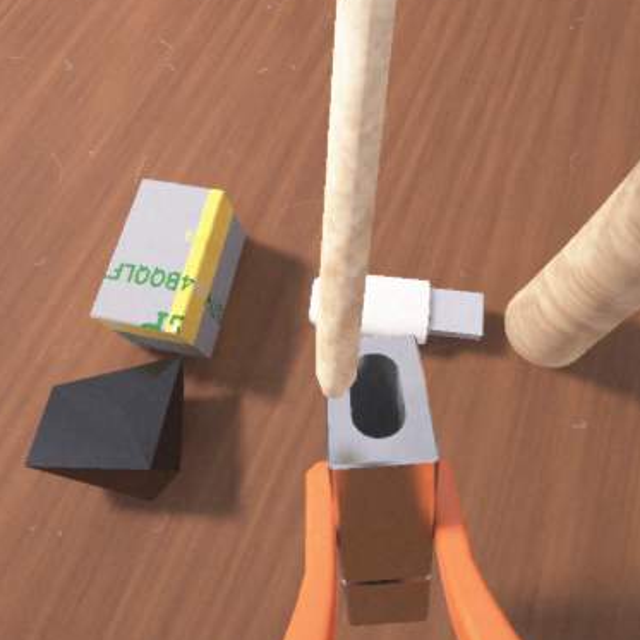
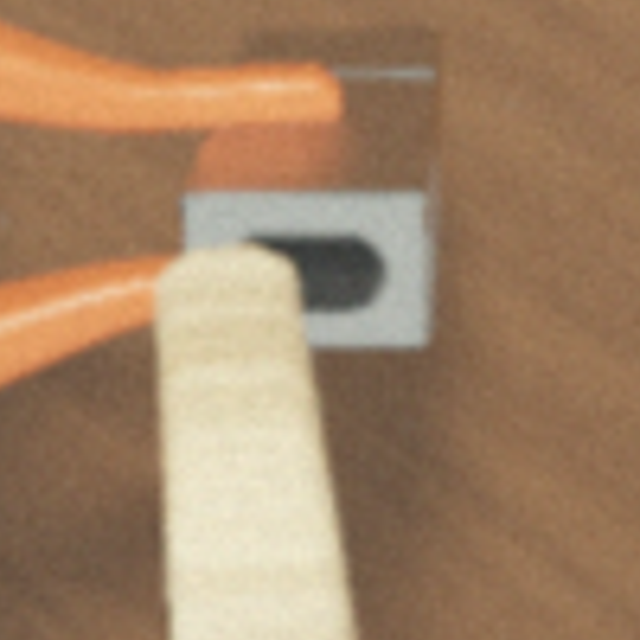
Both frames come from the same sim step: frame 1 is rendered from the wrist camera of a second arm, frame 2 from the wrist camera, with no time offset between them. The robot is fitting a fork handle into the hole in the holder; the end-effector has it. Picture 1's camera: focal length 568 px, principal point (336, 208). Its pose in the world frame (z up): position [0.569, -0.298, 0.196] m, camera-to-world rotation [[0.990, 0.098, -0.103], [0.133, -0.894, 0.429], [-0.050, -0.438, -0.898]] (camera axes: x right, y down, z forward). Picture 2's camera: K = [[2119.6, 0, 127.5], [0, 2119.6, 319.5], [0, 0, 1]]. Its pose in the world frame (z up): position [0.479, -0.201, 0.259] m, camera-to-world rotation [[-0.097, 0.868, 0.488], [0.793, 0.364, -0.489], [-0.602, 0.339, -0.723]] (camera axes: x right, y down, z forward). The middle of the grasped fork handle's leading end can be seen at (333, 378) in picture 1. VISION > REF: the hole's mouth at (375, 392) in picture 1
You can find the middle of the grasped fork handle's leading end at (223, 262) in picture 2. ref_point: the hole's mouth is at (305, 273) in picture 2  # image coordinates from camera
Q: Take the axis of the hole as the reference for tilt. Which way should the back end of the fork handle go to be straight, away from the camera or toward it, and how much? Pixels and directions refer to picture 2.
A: Toward the camera, 5 degrees.

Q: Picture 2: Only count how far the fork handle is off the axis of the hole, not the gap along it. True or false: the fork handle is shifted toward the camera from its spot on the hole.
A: True

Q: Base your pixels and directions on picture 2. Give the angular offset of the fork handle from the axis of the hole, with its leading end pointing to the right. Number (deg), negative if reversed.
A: -11

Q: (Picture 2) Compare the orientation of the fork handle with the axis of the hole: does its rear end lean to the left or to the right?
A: right

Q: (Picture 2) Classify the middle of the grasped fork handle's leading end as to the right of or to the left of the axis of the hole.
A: left

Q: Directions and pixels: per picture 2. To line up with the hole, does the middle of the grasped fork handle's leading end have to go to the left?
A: no
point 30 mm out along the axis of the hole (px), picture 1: (370, 236)
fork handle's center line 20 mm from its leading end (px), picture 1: (344, 244)
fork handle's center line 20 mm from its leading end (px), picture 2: (236, 387)
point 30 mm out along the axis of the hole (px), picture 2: (275, 415)
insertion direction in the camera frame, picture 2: [0.15, -0.40, 0.91]
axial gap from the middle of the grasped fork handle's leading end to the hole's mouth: 11.8 mm
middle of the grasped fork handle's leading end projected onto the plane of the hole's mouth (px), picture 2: (238, 214)
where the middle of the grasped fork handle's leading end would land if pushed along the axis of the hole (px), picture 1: (339, 431)
